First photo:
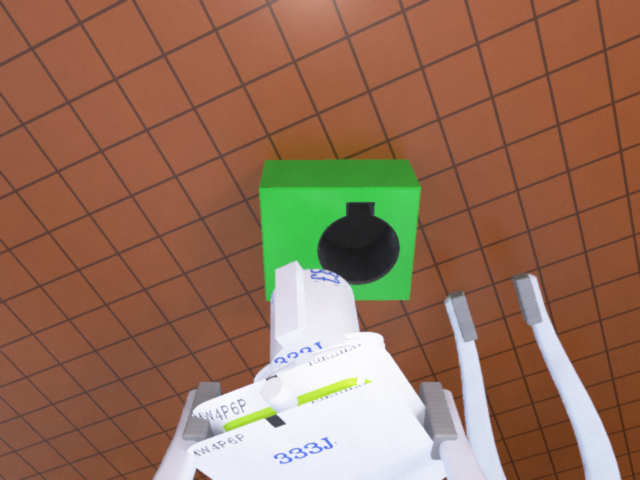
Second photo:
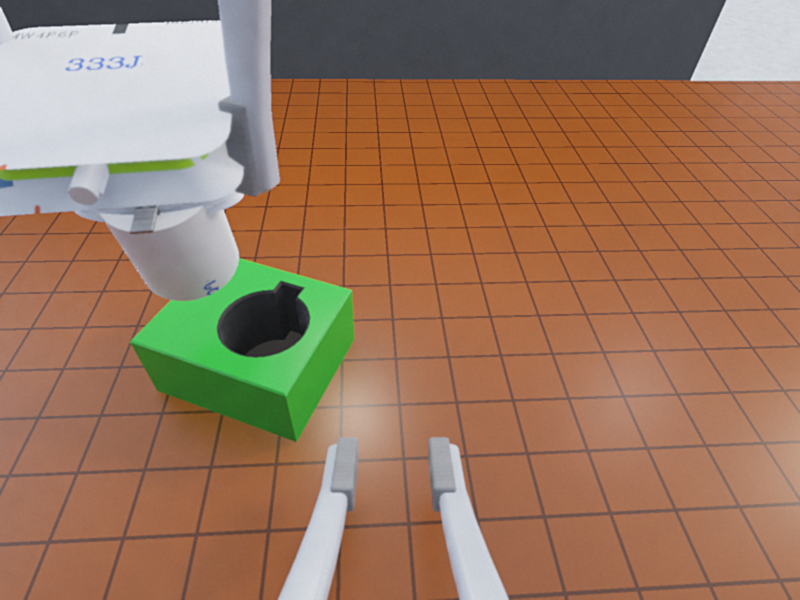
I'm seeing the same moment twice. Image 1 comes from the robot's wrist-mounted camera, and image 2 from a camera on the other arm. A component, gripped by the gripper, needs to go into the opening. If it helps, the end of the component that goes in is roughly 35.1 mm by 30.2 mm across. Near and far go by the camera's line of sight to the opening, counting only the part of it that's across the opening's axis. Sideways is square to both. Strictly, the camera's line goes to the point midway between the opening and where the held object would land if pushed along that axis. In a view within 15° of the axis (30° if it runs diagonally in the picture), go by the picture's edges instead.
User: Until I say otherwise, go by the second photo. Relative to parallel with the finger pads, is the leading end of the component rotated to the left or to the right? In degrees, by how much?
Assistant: Left, 4°
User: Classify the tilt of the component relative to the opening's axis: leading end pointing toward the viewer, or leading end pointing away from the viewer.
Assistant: Away
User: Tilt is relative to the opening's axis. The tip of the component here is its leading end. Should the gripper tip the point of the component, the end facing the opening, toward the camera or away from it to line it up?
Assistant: Toward the camera
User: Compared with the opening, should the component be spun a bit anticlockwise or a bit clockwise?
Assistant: clockwise
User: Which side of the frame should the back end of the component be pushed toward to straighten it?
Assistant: Right
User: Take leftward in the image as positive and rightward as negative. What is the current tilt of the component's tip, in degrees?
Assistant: -4°
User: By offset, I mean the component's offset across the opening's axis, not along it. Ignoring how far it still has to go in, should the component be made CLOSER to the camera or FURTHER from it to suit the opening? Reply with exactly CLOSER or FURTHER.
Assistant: CLOSER
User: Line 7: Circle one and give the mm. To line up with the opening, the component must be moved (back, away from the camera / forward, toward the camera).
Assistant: Forward, toward the camera, 9.3 mm
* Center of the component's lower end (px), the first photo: x=312, y=298
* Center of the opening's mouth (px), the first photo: x=358, y=250
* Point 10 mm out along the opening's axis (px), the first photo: x=360, y=263
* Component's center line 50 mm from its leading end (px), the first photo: x=321, y=420
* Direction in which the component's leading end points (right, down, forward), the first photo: [-0.06, -0.62, 0.78]
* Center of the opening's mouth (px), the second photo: x=264, y=321
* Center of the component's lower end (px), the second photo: x=193, y=265
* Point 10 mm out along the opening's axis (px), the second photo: x=259, y=302
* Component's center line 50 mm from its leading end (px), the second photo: x=127, y=135
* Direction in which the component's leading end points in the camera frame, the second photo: [-0.02, 0.57, 0.82]
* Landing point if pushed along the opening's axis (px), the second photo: x=211, y=317
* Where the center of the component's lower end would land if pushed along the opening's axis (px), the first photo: x=312, y=262
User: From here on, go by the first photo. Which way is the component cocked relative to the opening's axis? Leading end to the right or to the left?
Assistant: Left
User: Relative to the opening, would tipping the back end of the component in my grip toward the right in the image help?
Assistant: No
